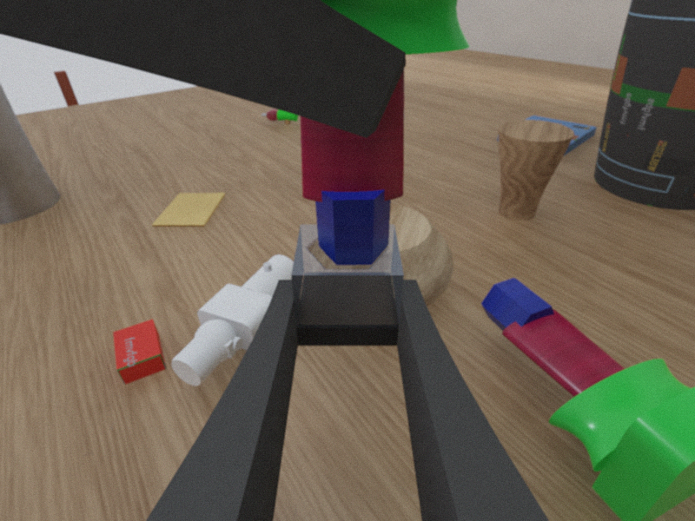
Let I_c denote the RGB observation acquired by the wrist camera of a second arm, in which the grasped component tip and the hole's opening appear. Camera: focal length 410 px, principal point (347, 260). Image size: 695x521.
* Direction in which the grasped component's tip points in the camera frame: [0.02, 0.81, 0.59]

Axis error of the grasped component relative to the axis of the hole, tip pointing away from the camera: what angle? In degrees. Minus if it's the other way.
+1.1
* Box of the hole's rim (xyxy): [309, 229, 385, 267]

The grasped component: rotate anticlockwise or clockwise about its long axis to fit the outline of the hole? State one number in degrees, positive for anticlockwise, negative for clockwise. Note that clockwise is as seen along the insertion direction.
-0.3

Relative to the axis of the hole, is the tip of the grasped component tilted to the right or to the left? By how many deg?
1.0 deg right
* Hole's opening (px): (347, 247)
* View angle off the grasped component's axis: 55.4 deg

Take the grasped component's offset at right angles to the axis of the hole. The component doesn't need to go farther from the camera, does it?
Yes, it does.
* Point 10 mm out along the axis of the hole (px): (347, 215)
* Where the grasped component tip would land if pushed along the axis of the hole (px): (353, 249)
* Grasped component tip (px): (353, 247)
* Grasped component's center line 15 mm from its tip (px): (353, 198)

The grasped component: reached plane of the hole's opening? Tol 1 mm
Yes
